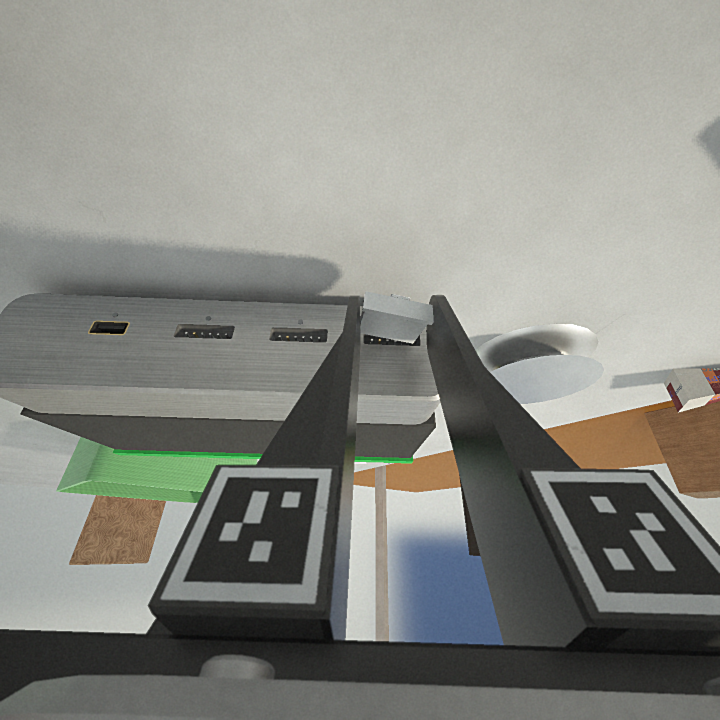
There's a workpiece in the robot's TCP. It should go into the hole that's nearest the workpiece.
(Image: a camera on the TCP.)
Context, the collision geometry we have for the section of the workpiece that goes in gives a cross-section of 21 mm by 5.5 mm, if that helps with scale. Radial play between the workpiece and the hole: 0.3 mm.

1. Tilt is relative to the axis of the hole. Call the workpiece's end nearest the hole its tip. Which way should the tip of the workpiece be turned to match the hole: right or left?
Right
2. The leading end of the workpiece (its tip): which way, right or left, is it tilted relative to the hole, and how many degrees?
Left, 8°
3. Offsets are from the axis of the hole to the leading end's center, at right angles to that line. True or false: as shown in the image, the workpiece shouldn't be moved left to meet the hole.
True
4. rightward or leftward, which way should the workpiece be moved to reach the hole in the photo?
rightward
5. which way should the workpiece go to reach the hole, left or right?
right
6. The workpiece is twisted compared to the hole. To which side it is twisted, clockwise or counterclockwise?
Clockwise
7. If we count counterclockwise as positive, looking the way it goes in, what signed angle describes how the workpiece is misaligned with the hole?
-6°
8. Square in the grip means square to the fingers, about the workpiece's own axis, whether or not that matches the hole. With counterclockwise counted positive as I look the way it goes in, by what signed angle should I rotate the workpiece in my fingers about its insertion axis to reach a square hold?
8°
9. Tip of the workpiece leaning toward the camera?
No
